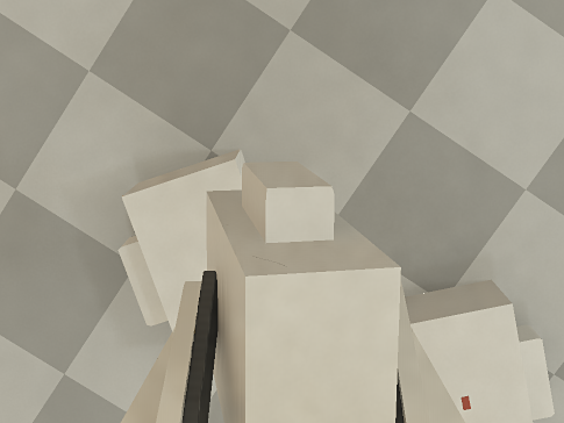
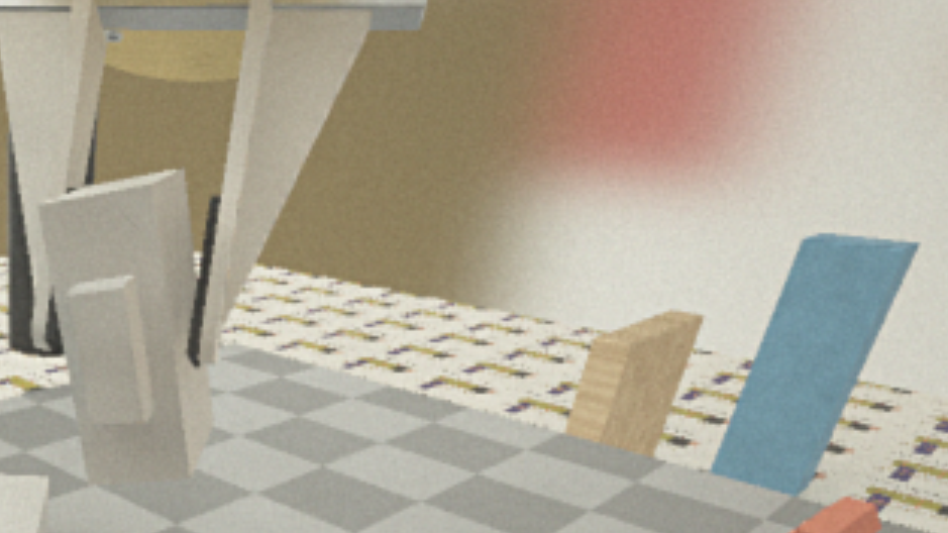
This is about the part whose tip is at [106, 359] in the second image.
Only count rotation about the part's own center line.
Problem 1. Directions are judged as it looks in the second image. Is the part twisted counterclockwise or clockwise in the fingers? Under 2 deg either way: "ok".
Counterclockwise

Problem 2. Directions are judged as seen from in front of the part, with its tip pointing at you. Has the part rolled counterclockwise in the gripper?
Yes

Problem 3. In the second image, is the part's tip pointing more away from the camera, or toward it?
Toward
